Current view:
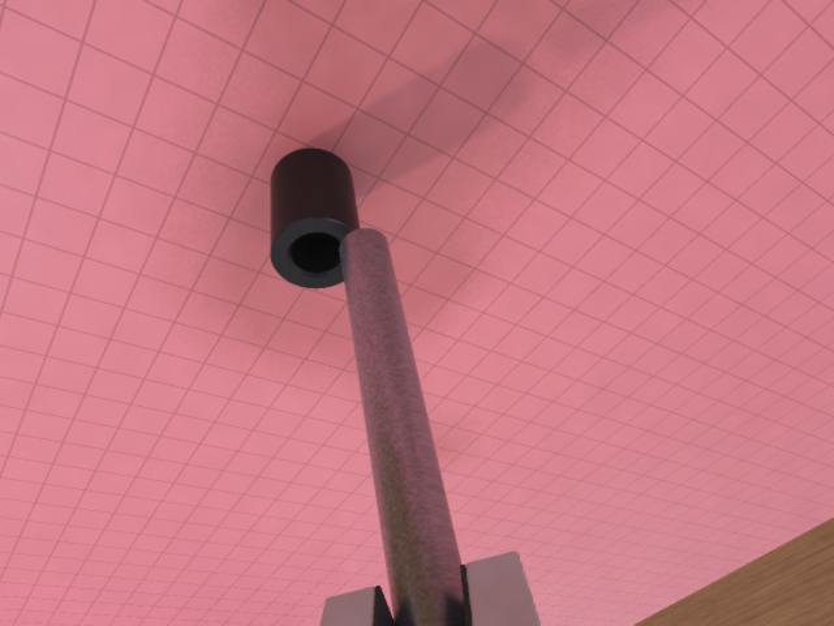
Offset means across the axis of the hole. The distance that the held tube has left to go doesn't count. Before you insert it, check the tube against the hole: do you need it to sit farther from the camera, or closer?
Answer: Farther
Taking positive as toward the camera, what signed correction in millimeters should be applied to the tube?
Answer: -7 mm
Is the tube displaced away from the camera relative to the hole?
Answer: No
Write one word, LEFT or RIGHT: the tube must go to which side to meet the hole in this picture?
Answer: LEFT
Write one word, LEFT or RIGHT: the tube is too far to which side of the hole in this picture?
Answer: RIGHT
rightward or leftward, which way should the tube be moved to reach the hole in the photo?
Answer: leftward
